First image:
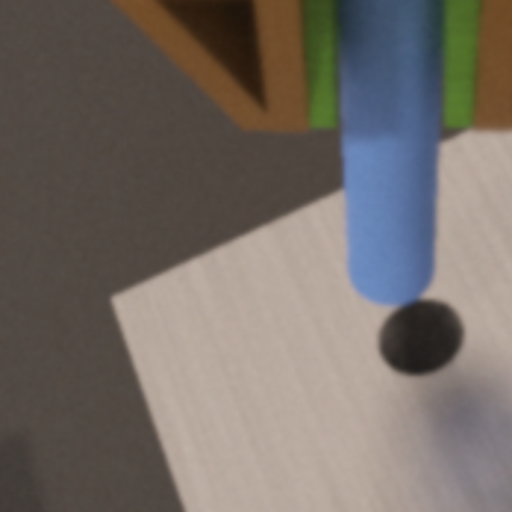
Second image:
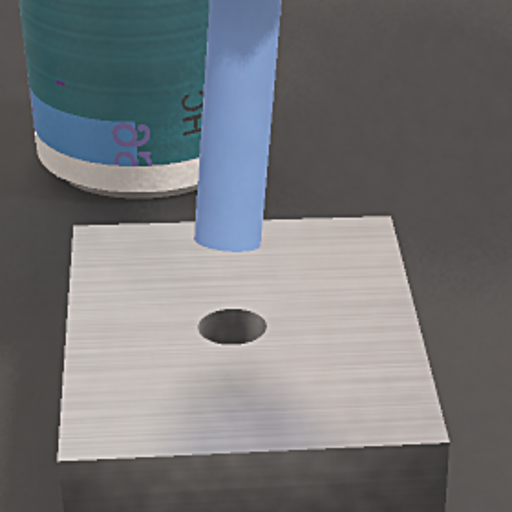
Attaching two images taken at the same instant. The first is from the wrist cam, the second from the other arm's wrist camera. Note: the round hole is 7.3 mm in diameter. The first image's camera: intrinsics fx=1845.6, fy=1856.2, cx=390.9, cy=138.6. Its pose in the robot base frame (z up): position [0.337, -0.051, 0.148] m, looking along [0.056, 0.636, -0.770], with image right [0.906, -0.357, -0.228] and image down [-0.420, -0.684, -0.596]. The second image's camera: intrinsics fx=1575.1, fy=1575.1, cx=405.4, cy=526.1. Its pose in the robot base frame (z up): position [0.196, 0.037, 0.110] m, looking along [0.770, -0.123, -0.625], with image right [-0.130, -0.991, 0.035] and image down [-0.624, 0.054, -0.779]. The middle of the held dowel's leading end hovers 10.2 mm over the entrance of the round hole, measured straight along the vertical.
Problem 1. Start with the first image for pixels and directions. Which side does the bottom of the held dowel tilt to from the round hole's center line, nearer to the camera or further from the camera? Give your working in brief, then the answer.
Bottom at [391, 267]
30 mm back along its center line: [391, 21]
If it were straight, that would be at [286, 17]
The difference has a component of 35.7 px nearer to the camera
At about 11.23 px/mm, that's 35.7 / 11.23 = 3.2 mm
Its top leans asin(3.2 / 30) = 6° that way, so its bottom points further from the camera
Answer: further
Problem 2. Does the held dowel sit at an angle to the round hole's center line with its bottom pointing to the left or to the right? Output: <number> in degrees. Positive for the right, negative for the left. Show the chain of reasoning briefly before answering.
Bottom at [391, 267]
30 mm back along its center line: [391, 21]
If it were straight, that would be at [286, 17]
The difference has a component of 94.8 px to the right
At about 15.42 px/mm, that's 94.8 / 15.42 = 6.1 mm
Its top leans asin(6.1 / 30) = 12° that way, so its bottom points to the left
Answer: -12
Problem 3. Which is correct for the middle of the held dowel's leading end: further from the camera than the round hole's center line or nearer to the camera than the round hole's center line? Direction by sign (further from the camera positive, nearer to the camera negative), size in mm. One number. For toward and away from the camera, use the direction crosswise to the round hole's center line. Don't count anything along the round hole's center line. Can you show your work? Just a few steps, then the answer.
The first image: bottom at [391, 267], round hole at [420, 336]
The second image: bottom at [227, 241], round hole at [232, 326]
Let g be the gap along the axis, d the offset away from the first image's camera, and s the offset to the right in the first image
s ≈ -0.1 mm
In the first image it looks 5.8 mm out along the axis: 0.55 g + 0.83 d = 5.8
In the second image it looks 8.6 mm out along the axis: 0.85 g + 0.01 d + 0.52 s = 8.6
Solving: g = 10.2 mm, d = 0.2 mm
Answer: +0.2
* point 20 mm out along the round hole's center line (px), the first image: [362, 196]
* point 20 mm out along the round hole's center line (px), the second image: [225, 152]
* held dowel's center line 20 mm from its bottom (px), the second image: [242, 41]
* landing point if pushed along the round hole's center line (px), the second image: [230, 326]
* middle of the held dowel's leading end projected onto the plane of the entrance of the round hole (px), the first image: [419, 335]
